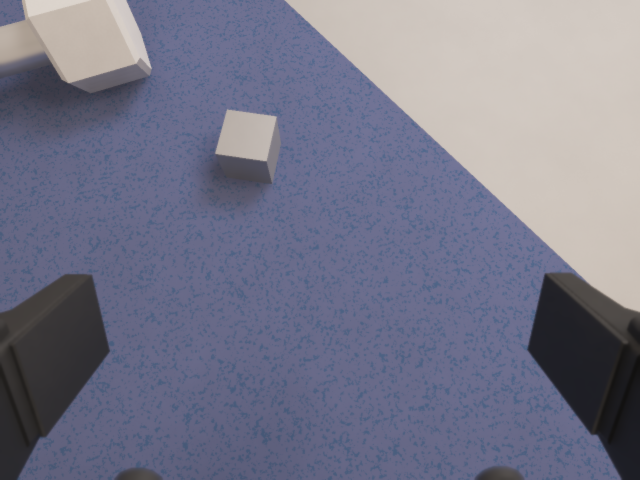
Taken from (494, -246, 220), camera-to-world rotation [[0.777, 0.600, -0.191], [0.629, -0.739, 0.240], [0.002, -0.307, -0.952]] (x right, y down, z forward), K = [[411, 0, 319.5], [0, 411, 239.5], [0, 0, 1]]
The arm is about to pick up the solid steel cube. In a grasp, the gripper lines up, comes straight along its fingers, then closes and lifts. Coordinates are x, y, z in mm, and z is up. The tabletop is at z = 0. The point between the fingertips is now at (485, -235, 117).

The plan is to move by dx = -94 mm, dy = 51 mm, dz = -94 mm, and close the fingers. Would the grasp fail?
No

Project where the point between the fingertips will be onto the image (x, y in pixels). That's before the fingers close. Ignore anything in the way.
(243, 152)
